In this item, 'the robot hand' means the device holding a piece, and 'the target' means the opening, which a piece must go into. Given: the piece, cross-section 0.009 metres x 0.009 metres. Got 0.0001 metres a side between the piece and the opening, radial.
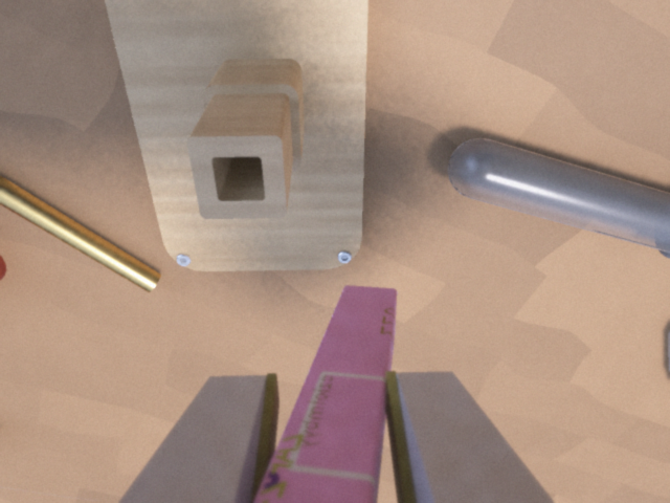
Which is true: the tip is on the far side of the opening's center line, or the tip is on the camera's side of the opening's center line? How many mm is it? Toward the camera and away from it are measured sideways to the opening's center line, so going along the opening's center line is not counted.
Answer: 11.7 mm to the far side
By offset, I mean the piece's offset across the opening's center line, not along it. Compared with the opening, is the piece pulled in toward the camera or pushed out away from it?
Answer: Pushed out
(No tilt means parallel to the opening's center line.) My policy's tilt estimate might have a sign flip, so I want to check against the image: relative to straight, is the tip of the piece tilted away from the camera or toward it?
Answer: The tip is tilted away from the camera.
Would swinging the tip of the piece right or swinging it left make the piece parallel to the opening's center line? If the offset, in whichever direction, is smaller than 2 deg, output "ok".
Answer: Left
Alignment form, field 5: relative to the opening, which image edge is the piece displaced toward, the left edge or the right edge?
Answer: Right edge
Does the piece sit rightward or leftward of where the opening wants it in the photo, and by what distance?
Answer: Rightward, 24.8 mm
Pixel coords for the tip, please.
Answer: (369, 311)
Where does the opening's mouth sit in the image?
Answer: (239, 179)
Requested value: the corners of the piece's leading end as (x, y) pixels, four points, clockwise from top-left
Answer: (343, 284), (397, 288), (394, 338), (342, 333)
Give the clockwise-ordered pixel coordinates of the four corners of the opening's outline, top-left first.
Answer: (211, 157), (261, 156), (265, 200), (218, 201)
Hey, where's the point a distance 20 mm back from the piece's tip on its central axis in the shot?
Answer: (355, 370)
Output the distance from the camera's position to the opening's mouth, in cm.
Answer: 9.8 cm
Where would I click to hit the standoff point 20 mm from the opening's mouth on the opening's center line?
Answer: (221, 236)
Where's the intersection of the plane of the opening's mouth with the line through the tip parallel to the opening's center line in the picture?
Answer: (361, 240)
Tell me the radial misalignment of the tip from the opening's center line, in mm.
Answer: 27.5
